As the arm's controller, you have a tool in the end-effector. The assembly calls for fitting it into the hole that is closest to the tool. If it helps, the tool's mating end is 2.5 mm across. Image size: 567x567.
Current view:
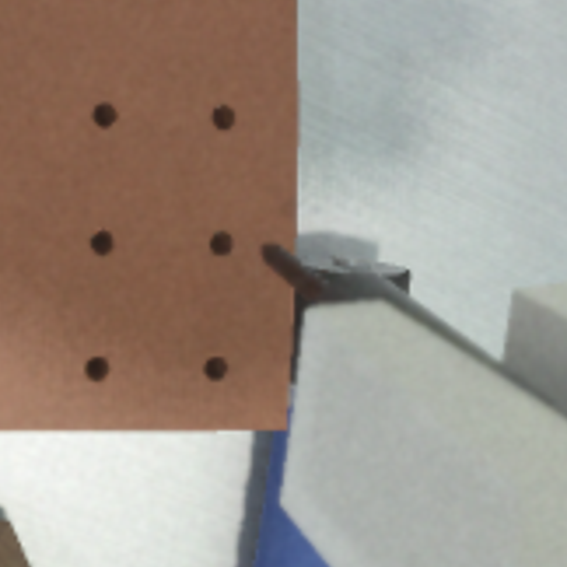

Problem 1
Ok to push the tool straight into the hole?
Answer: Not yet. Tilt the tool's tail end 11° toward the top of the picture, pivoting on its leading end. Then push it straight in.
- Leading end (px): (262,245)
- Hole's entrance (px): (221,243)
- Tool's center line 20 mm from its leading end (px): (326,298)
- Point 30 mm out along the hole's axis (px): (314,259)
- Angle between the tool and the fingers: 9°
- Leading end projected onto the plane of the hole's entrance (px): (225,240)
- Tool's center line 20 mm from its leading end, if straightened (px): (331,256)
